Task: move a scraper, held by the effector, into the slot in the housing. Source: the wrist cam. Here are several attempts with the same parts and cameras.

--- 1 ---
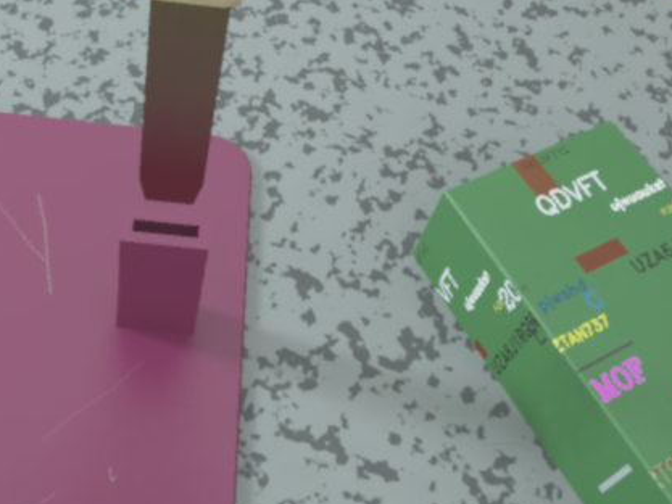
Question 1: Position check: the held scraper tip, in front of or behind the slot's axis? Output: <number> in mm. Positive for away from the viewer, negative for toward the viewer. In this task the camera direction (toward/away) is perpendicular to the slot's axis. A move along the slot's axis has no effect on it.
0.0
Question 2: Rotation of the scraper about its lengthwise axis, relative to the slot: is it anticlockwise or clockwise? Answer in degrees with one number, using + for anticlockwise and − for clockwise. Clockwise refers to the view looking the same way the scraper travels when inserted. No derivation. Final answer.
0.0
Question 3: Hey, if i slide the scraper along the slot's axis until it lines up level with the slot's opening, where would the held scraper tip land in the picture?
[166, 228]
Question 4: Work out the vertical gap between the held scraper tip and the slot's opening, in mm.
10.9

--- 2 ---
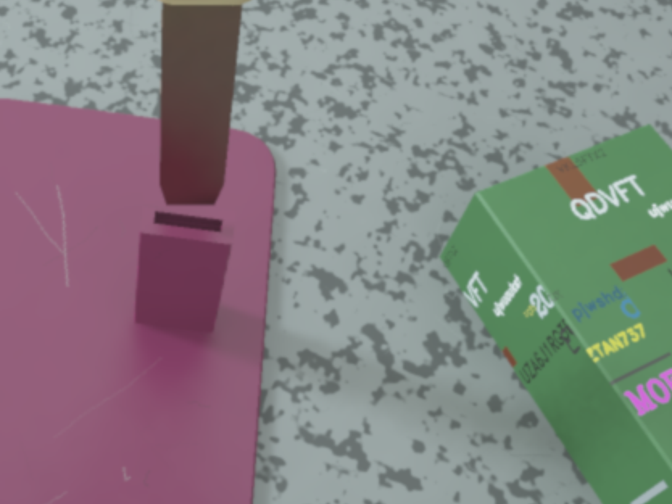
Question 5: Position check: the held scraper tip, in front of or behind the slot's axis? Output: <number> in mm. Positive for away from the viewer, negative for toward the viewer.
1.7
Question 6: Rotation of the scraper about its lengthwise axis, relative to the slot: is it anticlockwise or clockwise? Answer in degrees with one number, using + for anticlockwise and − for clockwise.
8.1
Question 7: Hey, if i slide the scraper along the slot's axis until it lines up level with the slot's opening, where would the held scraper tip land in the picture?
[189, 214]
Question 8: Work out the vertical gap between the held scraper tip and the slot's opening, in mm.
4.1

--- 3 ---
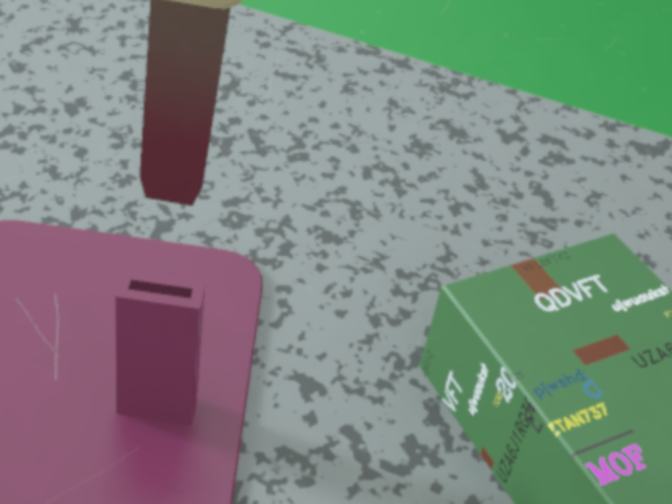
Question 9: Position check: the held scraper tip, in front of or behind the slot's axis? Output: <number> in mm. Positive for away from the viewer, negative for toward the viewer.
-2.1
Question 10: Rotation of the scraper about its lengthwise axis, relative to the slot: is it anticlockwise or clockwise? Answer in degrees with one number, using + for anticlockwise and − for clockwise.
1.0
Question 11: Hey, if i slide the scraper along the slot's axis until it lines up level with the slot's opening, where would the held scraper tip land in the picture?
[165, 296]
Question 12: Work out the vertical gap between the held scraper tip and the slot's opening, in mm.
28.0

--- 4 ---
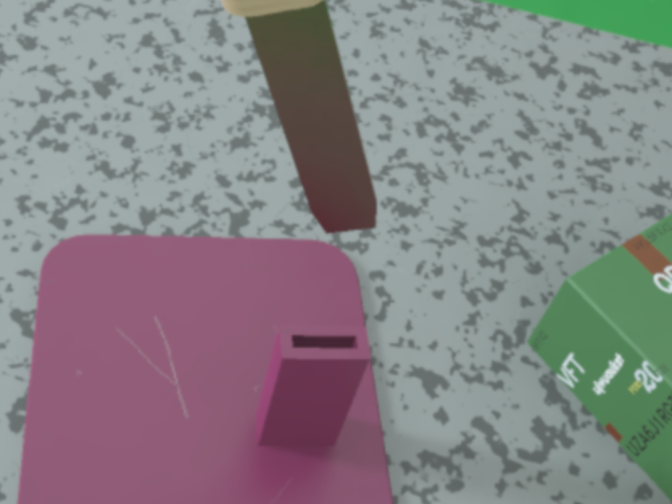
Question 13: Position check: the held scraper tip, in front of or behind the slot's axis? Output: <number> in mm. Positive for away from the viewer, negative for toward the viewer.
6.7
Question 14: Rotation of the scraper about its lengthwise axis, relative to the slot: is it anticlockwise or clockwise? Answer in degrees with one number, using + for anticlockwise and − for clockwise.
-4.2
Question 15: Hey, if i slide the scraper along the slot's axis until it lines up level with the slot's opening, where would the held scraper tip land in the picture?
[324, 312]
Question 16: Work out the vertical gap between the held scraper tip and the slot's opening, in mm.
30.0

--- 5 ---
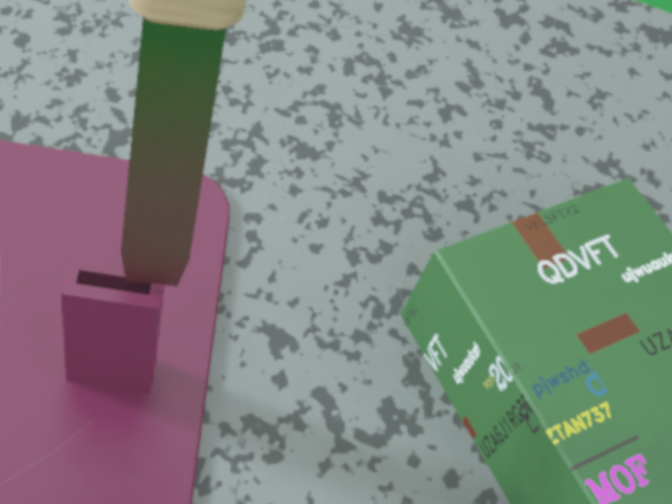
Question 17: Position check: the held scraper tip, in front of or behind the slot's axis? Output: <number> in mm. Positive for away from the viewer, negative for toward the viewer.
-0.2
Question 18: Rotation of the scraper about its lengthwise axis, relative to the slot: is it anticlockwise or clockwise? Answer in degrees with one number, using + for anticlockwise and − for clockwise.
3.4
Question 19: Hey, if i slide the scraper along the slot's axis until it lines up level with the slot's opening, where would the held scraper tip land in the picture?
[151, 285]
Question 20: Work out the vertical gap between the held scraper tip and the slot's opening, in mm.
1.2

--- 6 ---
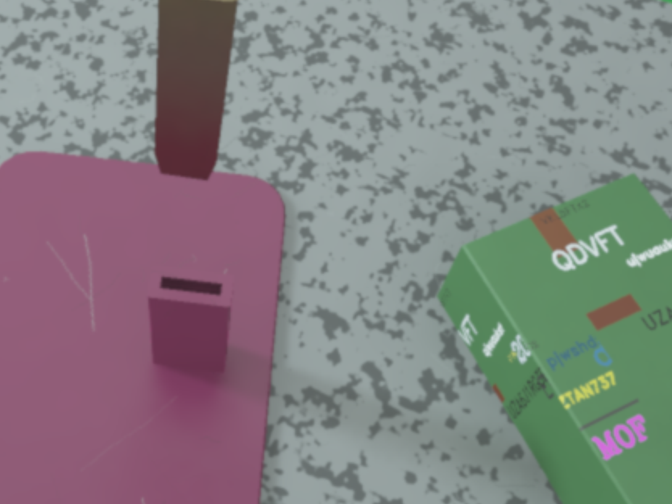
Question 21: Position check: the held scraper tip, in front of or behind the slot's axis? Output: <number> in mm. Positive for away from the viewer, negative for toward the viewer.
8.9
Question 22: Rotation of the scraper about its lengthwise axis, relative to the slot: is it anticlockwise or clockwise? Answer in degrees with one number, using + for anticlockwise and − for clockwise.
-0.7
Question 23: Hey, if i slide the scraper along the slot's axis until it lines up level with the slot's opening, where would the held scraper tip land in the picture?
[184, 249]
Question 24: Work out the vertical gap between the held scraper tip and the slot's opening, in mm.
33.0

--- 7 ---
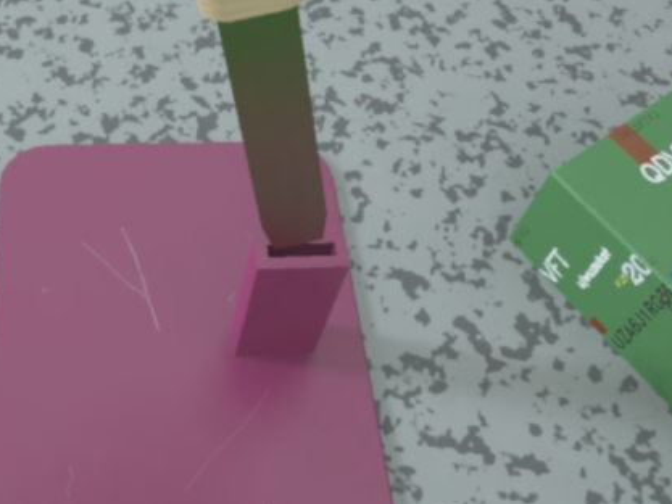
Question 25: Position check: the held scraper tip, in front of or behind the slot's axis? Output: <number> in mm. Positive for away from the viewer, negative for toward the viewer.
-1.9
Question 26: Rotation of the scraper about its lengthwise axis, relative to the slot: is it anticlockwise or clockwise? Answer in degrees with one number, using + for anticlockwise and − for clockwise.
3.2
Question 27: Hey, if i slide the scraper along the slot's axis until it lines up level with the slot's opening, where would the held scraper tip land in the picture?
[293, 256]
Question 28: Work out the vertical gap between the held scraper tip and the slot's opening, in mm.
5.2

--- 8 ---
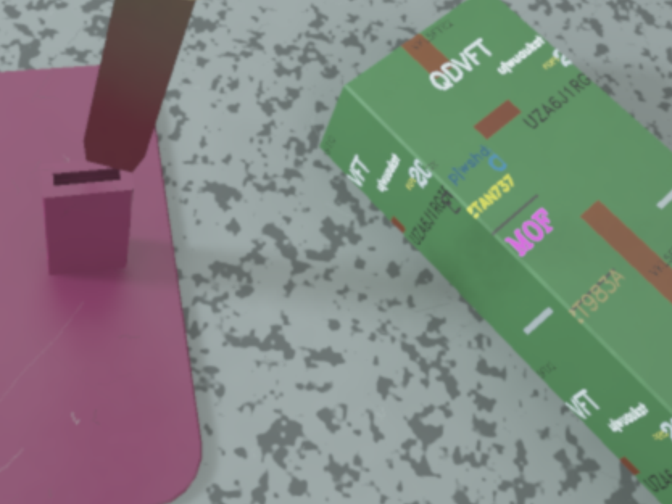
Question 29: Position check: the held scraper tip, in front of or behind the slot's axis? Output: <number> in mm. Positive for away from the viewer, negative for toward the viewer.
-0.5
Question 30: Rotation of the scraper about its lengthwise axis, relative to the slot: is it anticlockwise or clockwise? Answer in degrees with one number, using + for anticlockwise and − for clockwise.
-18.9
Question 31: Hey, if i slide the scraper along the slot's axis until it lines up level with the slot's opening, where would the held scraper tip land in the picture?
[109, 179]
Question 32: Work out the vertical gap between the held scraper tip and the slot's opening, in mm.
6.0
